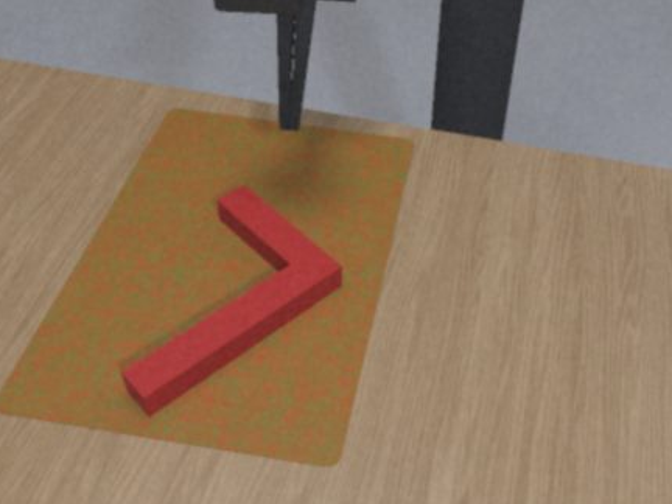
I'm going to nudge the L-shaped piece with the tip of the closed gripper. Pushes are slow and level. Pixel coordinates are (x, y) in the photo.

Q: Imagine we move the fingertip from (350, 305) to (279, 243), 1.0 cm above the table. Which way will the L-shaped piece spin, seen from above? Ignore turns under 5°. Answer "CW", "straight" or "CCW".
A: CCW
